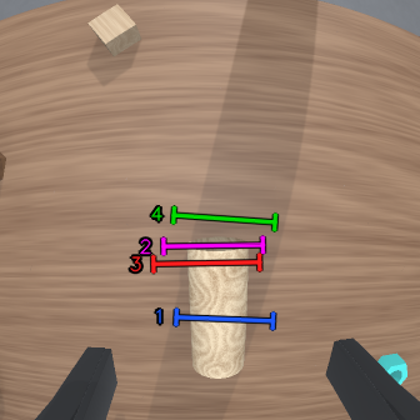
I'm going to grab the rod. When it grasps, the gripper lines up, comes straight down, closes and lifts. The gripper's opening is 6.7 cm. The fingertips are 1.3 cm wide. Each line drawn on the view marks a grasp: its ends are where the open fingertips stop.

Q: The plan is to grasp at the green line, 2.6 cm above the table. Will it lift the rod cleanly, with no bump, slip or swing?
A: No.
